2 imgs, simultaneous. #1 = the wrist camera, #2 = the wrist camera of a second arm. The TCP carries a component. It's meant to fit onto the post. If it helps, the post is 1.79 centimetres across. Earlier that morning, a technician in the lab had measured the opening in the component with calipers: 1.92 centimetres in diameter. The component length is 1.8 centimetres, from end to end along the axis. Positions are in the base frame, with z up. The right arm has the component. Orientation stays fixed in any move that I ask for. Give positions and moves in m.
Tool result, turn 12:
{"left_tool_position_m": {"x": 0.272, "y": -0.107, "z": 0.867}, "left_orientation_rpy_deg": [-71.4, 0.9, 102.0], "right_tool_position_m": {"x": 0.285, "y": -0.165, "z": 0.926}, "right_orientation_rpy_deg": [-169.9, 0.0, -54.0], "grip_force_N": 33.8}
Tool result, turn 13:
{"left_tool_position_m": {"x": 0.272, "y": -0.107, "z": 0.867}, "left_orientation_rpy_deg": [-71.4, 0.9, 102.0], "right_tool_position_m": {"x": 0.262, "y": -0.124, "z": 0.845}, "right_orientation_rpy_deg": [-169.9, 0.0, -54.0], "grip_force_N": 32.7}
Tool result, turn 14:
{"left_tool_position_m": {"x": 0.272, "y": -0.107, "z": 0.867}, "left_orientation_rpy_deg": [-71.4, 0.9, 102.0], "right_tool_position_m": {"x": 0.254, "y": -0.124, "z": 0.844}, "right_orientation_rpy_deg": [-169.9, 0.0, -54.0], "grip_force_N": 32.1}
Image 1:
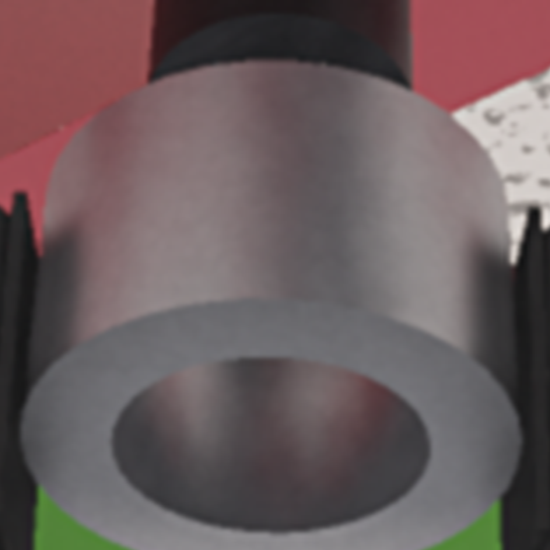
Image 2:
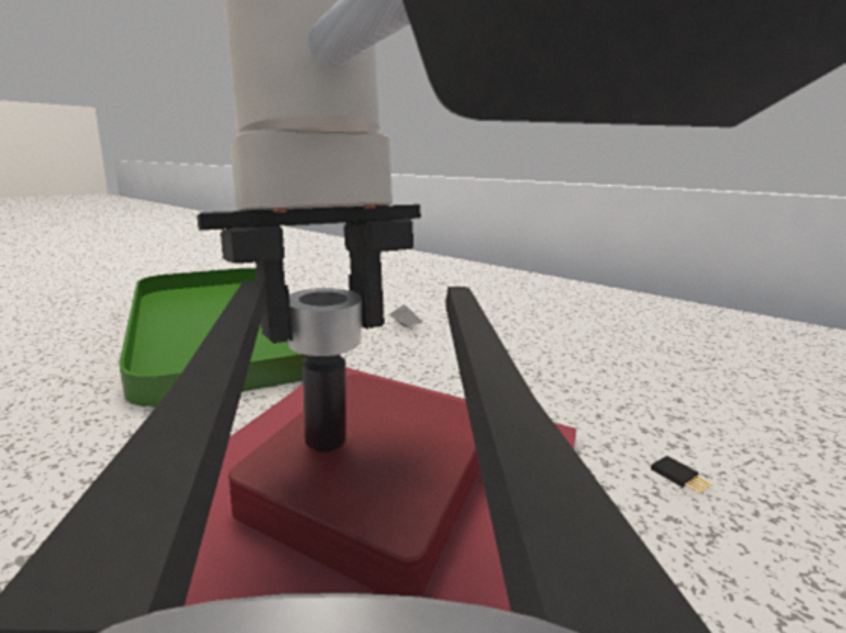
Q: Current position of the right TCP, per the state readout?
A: {"x": 0.254, "y": -0.124, "z": 0.844}
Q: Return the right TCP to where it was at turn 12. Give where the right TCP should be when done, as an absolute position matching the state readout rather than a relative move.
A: {"x": 0.285, "y": -0.165, "z": 0.926}
